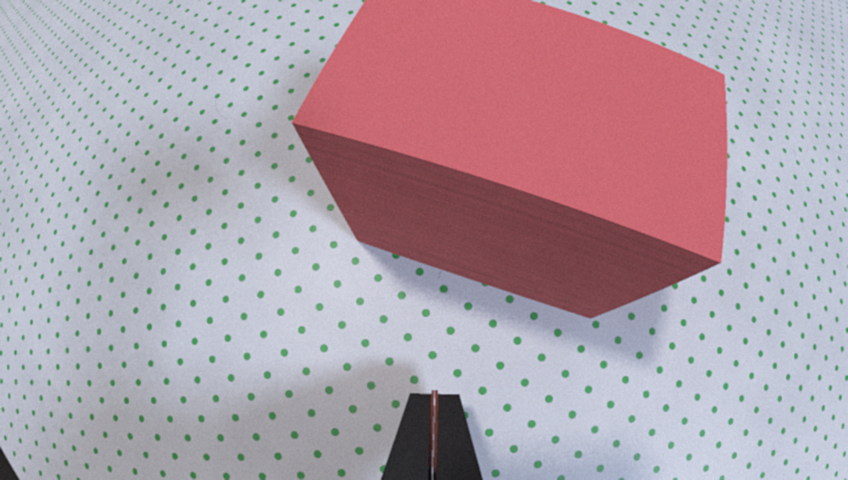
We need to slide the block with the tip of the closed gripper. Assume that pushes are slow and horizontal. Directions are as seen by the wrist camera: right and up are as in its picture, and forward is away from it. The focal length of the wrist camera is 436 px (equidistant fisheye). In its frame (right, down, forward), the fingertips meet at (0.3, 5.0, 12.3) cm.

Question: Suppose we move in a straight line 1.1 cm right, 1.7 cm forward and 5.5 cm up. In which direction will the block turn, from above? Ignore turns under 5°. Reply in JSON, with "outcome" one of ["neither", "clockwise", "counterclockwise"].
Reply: {"outcome": "clockwise"}

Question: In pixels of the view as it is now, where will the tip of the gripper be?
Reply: (466, 224)

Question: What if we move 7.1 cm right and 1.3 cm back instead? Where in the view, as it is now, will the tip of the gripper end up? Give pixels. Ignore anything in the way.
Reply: (671, 407)
